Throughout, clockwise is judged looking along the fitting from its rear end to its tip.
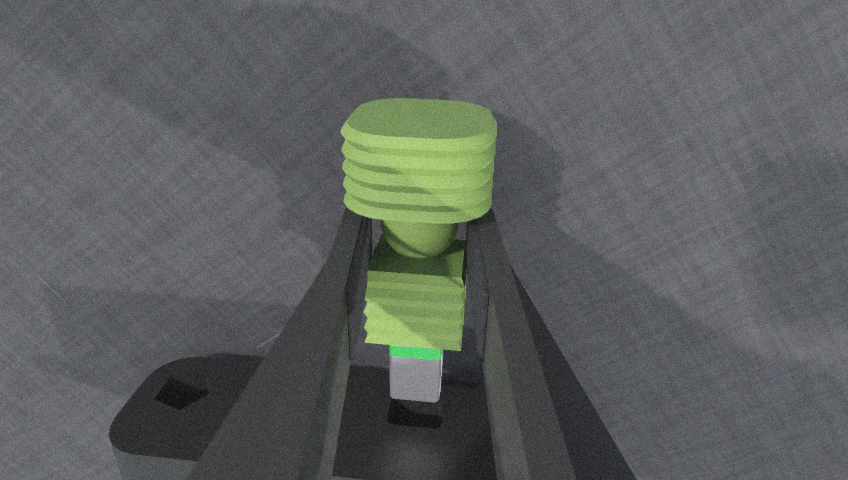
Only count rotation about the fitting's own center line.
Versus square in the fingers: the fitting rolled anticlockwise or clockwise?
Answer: clockwise
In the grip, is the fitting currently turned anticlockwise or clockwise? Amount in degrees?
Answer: clockwise, 6.3 degrees
